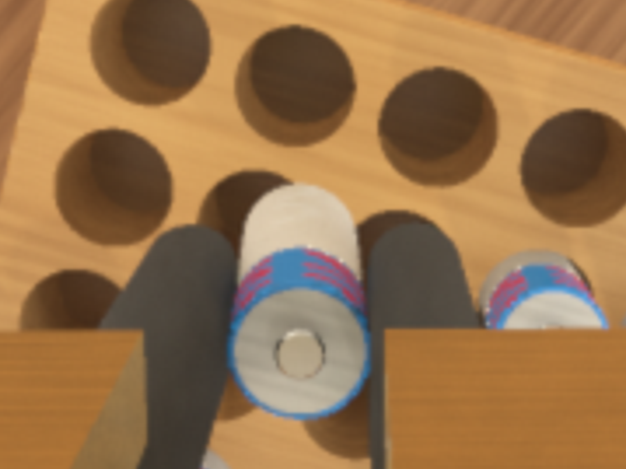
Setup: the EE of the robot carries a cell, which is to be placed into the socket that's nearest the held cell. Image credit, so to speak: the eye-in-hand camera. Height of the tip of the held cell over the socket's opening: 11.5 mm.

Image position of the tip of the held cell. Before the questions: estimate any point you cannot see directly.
(300, 238)

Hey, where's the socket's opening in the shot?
(255, 228)

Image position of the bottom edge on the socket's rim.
(256, 287)

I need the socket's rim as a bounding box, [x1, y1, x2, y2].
[196, 169, 315, 286]

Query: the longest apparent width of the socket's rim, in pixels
120

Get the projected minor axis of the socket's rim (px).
117

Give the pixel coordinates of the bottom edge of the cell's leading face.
(300, 292)

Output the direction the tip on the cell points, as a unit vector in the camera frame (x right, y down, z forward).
[-0.04, -0.26, 0.97]

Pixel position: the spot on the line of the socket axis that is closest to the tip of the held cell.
(250, 243)

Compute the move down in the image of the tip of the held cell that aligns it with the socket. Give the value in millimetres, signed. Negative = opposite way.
1

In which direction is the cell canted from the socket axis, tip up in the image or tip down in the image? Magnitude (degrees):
3° up

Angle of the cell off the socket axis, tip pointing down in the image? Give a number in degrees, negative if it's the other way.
-3

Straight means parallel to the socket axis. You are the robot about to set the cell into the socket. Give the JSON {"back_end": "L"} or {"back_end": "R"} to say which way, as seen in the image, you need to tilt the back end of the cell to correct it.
{"back_end": "L"}

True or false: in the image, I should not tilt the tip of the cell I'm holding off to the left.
True
